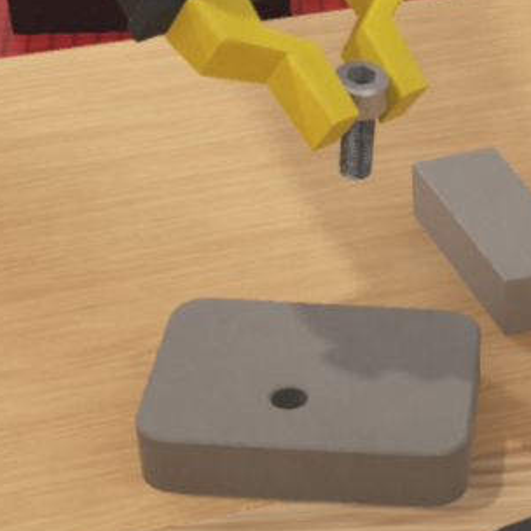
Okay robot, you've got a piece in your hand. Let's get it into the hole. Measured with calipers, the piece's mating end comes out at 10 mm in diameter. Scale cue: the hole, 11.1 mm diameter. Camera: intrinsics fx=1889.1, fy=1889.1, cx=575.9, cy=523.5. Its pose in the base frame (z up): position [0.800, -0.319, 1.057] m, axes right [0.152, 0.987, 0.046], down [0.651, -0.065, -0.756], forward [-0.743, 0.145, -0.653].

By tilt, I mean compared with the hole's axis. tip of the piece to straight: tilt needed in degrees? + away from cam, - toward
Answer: -11°

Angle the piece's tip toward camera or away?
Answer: toward

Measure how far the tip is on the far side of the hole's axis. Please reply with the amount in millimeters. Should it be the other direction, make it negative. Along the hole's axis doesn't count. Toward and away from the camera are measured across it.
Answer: 28.6

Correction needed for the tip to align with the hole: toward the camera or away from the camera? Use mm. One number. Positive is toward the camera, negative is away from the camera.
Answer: 28.6

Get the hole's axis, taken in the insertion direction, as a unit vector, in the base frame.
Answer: [0.00, 0.00, -1.00]

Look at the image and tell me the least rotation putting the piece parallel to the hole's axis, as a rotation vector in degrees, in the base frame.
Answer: [4, -11, 0]

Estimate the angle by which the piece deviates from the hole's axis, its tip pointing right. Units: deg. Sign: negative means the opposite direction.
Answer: -4

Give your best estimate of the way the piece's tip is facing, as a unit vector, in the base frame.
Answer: [-0.19, -0.07, -0.98]
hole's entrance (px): (289, 396)
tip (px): (355, 170)
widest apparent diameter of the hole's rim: 37 px
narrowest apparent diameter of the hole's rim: 22 px
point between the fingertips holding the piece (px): (370, 118)
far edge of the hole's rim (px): (289, 385)
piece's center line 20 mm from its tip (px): (358, 116)
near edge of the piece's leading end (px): (355, 181)
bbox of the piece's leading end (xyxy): [338, 159, 371, 181]
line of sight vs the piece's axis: 49°
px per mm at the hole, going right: 3.3
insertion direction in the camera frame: [-0.05, 0.76, 0.65]
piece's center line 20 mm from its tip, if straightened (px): (352, 109)
